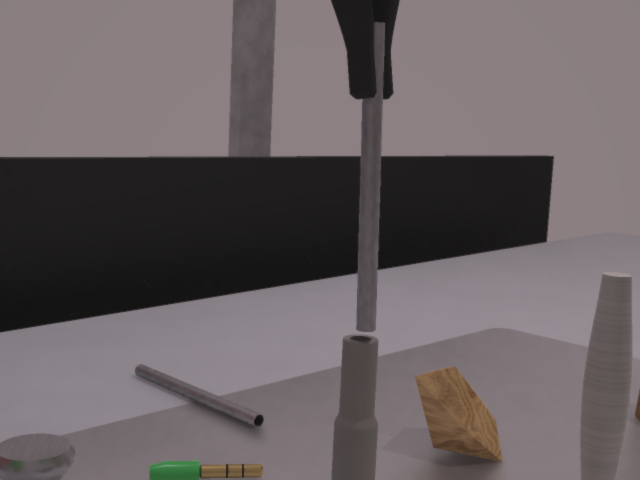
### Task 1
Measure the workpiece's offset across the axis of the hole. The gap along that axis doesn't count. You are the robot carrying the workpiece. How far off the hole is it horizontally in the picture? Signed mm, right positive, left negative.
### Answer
+1.9 mm
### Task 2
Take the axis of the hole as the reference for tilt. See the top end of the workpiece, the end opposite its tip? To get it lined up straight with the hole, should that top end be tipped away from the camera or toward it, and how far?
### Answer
Away from the camera, 2 degrees.
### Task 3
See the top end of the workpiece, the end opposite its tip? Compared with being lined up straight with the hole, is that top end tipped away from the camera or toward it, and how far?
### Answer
Toward the camera, 2 degrees.
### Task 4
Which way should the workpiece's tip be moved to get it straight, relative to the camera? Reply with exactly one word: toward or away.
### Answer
toward
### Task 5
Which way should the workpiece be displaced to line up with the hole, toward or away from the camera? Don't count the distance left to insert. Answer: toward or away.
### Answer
away
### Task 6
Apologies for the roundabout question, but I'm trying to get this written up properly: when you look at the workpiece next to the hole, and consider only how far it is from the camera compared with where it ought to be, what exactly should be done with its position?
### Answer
Move it farther from the camera
